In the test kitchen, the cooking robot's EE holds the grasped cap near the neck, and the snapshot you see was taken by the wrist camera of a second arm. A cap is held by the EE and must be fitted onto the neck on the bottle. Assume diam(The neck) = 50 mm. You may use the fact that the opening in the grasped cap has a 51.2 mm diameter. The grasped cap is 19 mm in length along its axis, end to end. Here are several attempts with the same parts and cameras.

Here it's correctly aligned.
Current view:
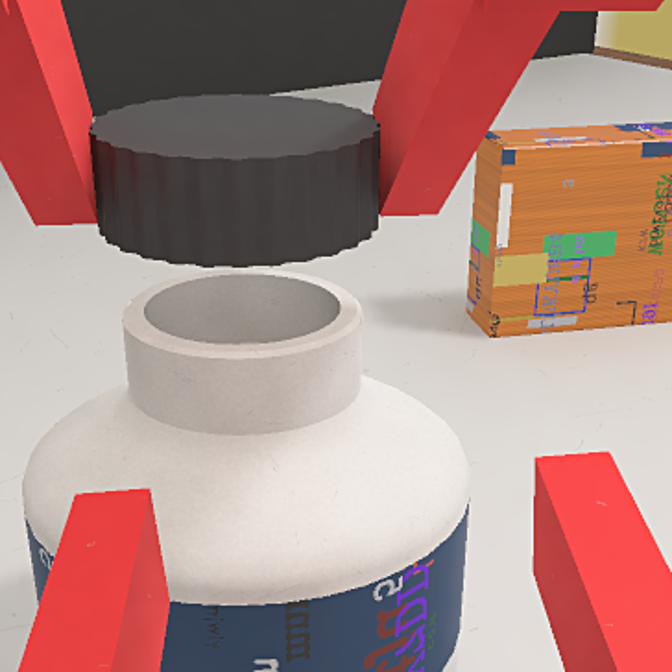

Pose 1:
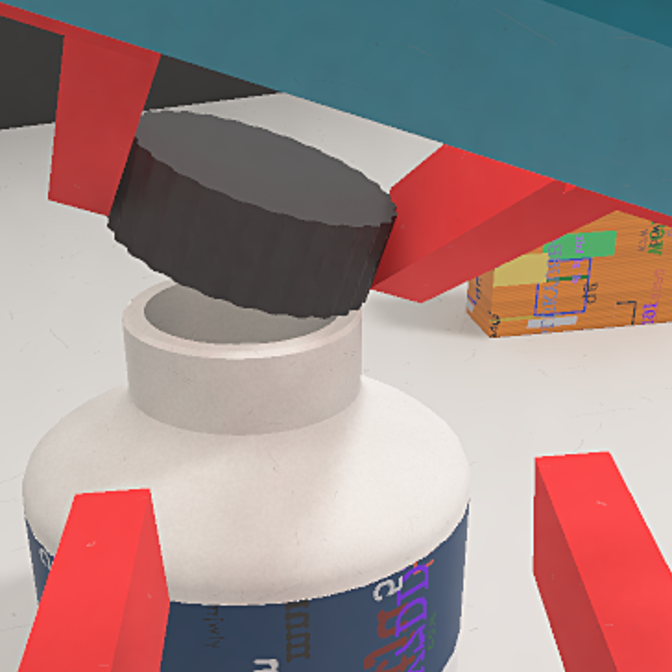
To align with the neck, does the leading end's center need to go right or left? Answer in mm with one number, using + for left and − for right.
-0.2

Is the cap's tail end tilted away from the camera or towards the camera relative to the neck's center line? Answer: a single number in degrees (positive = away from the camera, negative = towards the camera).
-2

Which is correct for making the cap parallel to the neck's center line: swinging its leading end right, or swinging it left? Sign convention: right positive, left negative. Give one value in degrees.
18

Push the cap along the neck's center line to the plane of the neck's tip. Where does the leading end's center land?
[241, 298]

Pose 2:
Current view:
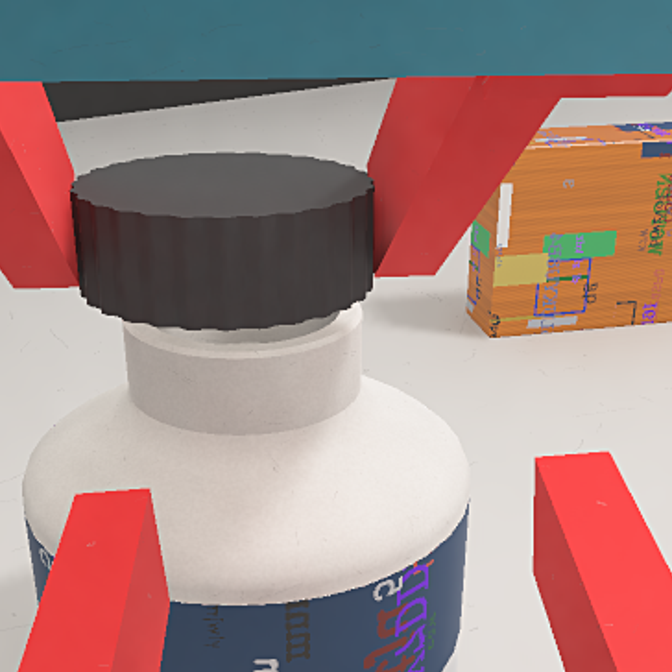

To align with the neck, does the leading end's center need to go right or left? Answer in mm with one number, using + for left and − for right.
-2.8

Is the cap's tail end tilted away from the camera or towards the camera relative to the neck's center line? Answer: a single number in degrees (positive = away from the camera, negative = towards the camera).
3

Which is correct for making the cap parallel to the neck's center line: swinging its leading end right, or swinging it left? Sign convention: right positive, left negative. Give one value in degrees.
0

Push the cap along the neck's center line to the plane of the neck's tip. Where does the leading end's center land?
[230, 335]

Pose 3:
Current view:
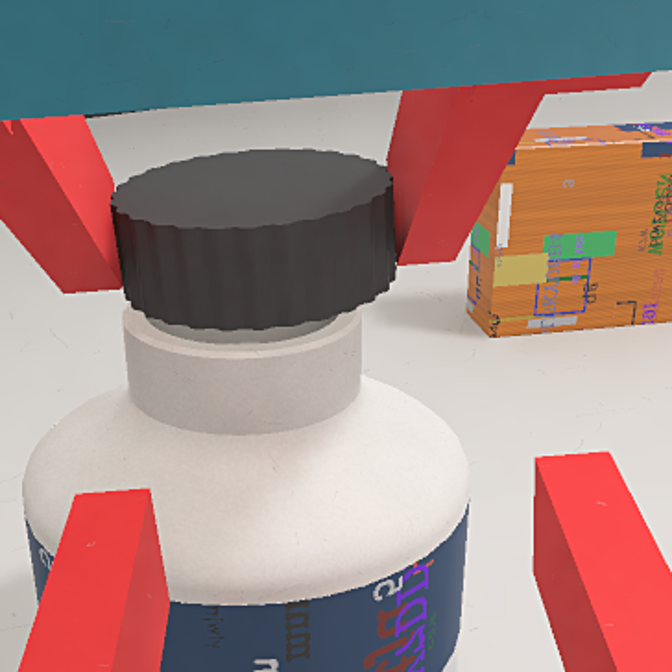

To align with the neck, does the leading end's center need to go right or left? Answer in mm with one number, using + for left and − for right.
3.9

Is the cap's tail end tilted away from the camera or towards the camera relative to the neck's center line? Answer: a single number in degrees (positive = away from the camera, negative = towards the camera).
0

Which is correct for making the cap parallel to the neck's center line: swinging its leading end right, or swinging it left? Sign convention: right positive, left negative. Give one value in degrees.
-4

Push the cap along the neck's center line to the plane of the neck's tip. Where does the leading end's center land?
[261, 307]

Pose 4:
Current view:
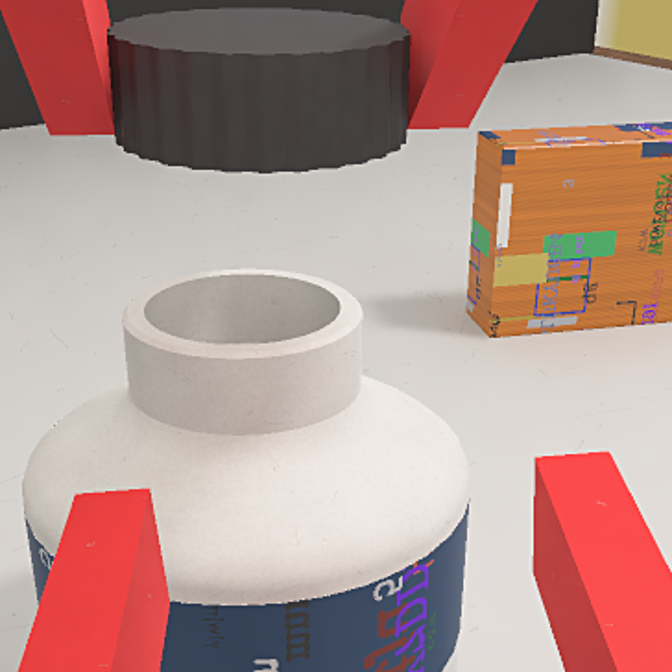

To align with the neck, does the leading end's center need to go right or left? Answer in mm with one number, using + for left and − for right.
4.9

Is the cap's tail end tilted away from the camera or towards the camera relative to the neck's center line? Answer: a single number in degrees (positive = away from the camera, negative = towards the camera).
0

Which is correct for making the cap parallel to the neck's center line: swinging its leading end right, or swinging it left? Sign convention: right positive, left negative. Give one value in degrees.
0

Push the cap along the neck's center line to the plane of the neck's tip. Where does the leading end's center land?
[266, 308]
